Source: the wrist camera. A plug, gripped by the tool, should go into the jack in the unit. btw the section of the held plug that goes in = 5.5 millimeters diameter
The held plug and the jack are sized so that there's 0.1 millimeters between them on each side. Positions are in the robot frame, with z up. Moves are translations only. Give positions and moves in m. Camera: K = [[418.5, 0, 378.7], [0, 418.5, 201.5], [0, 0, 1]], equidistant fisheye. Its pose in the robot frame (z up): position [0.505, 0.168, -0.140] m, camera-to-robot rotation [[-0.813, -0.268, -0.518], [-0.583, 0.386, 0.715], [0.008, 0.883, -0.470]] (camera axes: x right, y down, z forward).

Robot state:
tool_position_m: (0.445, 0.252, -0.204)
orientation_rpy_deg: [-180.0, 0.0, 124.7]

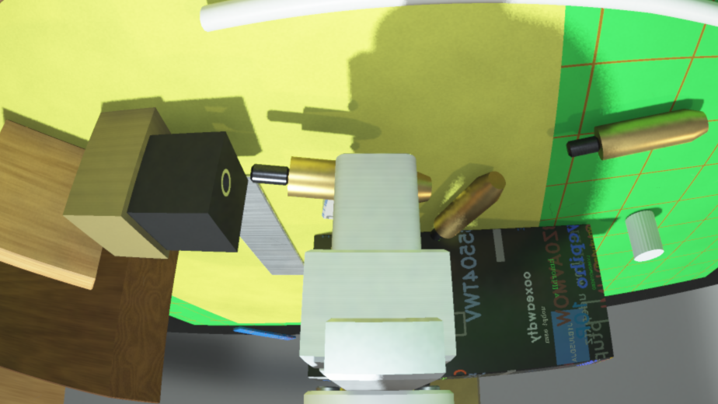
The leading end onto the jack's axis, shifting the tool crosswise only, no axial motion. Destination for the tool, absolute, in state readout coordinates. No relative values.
(0.444, 0.253, -0.202)
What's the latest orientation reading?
[-180.0, 0.0, 124.7]
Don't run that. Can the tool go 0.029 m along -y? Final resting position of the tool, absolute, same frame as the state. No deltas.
(0.445, 0.223, -0.204)
